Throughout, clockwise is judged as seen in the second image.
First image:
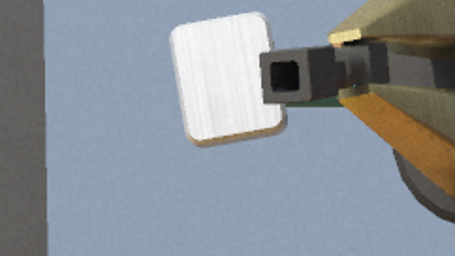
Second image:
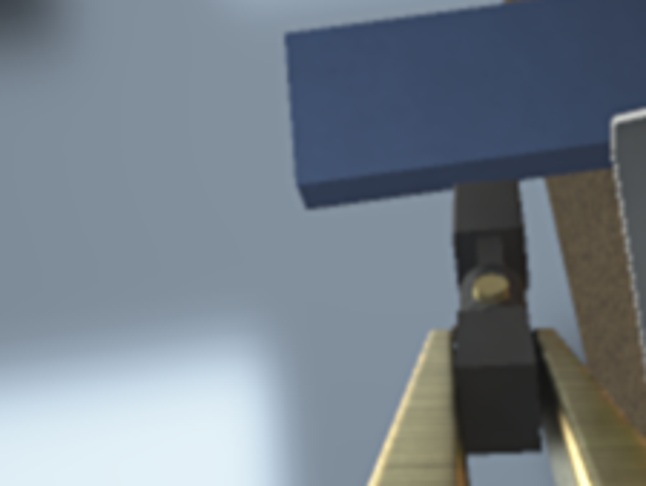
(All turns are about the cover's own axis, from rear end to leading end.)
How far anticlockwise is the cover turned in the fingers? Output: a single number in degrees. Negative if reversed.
+6
